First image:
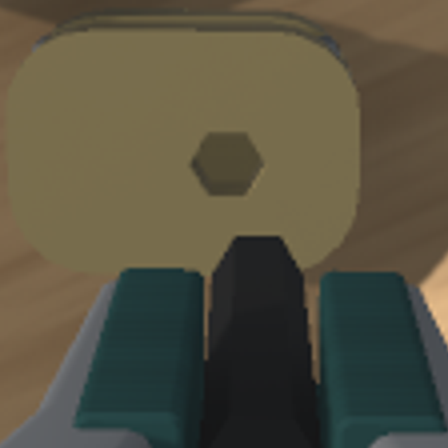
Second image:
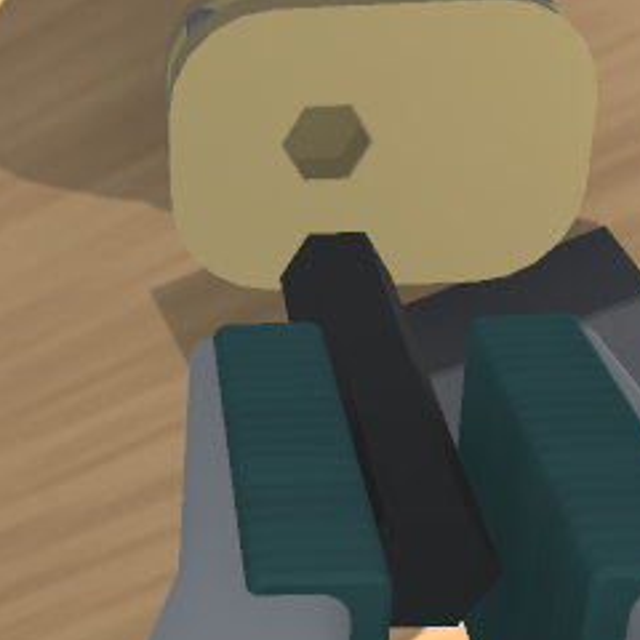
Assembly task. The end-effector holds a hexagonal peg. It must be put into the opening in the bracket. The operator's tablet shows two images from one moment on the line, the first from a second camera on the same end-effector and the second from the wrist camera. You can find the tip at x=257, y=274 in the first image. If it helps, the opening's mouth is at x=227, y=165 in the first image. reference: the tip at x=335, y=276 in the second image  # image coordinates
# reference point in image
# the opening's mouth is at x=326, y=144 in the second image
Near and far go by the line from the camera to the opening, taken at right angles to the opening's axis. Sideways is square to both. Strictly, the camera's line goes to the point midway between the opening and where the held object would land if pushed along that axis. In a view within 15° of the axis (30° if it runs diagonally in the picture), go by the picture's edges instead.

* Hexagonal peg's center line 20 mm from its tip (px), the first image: x=258, y=339
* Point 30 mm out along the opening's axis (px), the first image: x=220, y=226
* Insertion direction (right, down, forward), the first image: [0.01, -0.23, 0.97]
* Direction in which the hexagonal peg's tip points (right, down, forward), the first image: [0.00, -0.23, 0.97]
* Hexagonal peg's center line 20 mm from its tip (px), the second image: x=363, y=373
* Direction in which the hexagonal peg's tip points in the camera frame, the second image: [0.04, -0.46, 0.89]
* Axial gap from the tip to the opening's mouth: 42.8 mm
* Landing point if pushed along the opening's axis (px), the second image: x=288, y=132
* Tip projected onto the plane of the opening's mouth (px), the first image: x=259, y=176

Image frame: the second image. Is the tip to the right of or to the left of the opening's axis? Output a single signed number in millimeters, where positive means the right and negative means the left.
-4.2

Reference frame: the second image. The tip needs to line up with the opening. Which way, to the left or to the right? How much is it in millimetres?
Right, 4.2 mm

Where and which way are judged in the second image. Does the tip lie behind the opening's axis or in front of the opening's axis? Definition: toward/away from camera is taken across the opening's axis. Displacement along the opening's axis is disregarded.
In front

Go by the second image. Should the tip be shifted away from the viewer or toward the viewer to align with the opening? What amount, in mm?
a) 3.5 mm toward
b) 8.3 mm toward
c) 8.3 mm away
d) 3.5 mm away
d

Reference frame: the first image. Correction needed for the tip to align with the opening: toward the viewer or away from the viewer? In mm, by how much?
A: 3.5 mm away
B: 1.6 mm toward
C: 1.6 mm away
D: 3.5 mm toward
B

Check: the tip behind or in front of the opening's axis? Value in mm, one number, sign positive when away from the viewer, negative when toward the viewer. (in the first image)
1.6
